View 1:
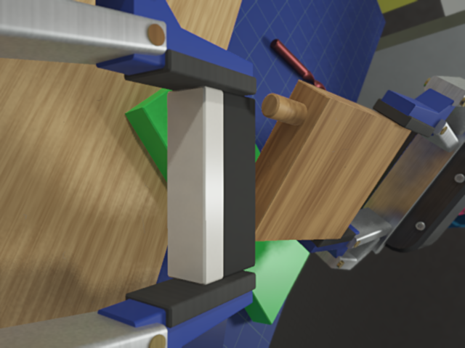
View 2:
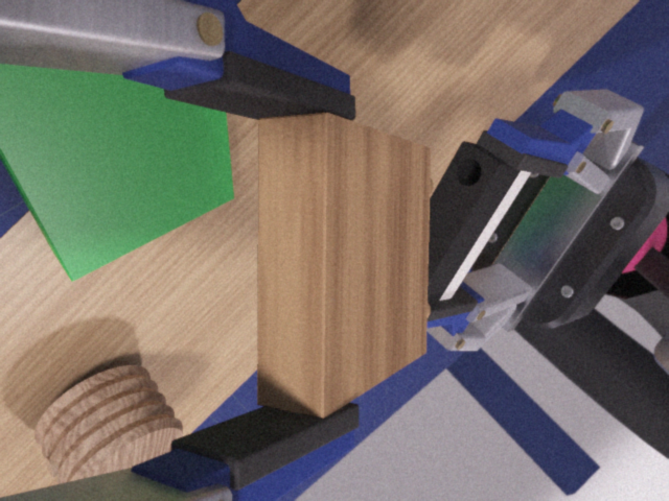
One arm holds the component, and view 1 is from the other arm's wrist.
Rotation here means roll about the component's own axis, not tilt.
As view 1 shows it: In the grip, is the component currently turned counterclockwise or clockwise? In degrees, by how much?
2° counterclockwise

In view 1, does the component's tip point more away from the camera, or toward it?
Toward

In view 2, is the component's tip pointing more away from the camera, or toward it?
Away

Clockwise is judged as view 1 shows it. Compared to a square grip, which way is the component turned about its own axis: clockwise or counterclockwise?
Counterclockwise

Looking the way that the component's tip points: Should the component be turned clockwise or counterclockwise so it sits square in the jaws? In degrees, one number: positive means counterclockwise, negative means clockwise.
+2
